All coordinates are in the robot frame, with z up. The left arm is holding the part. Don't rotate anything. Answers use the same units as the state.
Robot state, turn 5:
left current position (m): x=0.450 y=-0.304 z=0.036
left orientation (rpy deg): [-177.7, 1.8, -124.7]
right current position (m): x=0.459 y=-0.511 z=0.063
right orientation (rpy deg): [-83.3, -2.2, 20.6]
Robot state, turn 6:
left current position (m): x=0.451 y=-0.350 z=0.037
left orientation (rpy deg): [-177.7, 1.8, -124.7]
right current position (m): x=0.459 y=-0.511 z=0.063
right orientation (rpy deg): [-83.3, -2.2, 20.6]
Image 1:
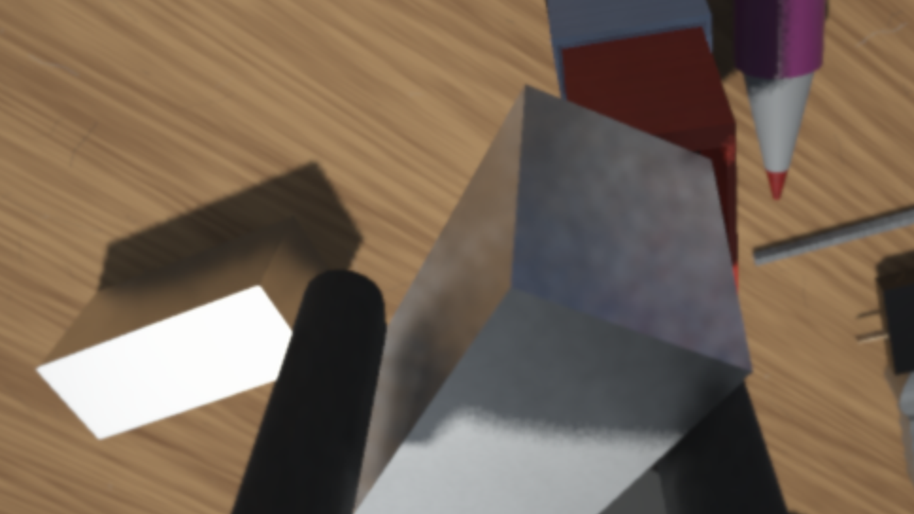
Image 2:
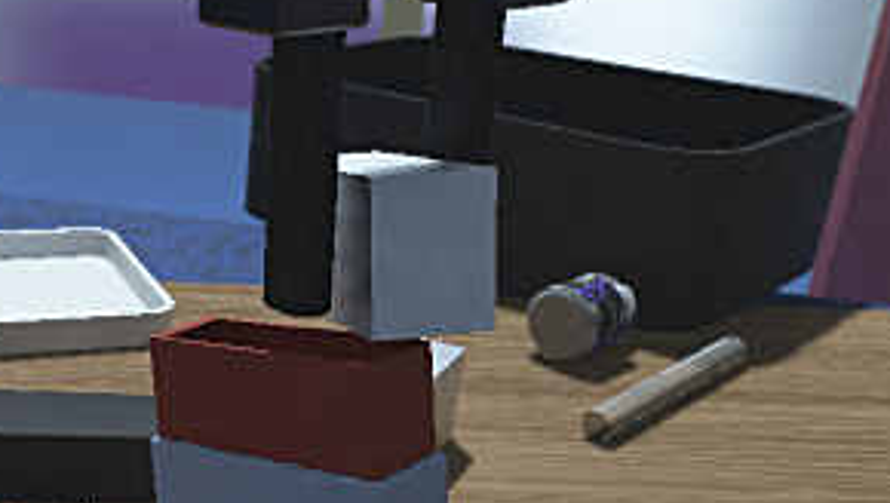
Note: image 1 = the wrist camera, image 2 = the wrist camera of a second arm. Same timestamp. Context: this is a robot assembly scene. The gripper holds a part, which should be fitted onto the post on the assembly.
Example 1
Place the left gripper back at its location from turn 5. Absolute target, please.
x=0.450 y=-0.304 z=0.036
